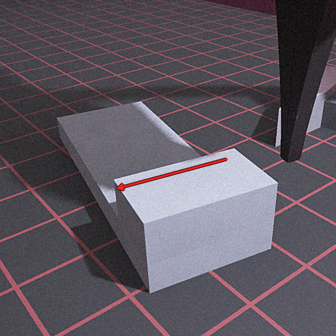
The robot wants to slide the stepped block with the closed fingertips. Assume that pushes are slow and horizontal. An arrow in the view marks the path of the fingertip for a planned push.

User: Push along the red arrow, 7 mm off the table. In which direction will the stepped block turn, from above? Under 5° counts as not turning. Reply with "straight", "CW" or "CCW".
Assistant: CCW
